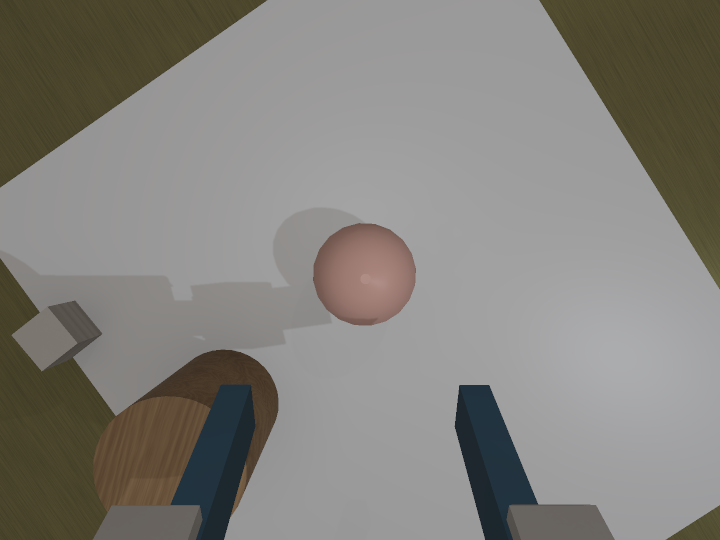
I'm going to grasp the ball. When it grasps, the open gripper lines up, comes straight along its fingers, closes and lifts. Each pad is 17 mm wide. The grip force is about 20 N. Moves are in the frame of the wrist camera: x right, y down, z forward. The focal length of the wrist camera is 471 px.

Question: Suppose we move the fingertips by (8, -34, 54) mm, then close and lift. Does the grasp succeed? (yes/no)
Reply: yes
